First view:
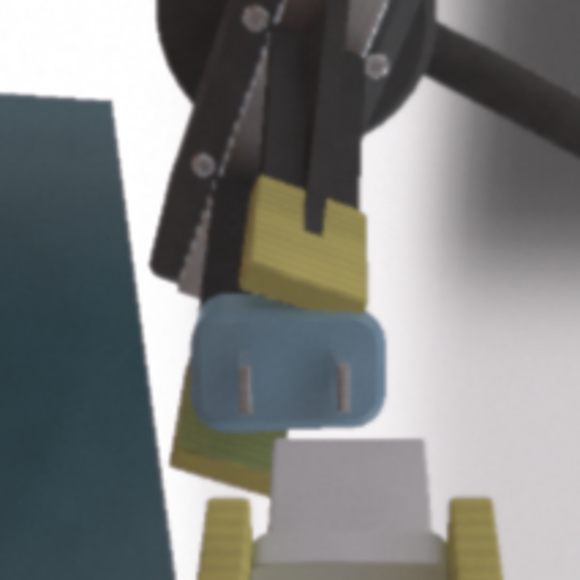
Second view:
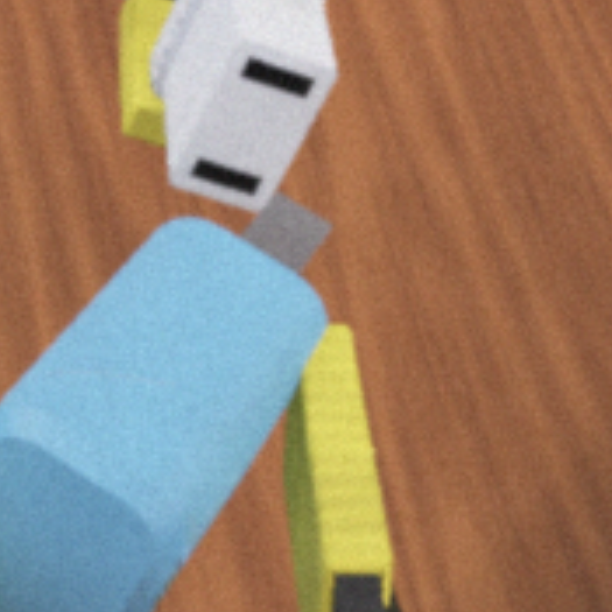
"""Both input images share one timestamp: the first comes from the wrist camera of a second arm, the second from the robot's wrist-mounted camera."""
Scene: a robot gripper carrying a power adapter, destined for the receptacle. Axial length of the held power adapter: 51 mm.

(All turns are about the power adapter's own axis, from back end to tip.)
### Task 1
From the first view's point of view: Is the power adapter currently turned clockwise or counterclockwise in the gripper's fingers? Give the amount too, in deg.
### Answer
22° counterclockwise

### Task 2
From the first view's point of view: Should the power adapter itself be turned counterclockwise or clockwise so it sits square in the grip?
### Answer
clockwise

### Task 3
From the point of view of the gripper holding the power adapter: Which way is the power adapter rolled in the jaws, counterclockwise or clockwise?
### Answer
clockwise

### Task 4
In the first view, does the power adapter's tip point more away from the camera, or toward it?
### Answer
toward
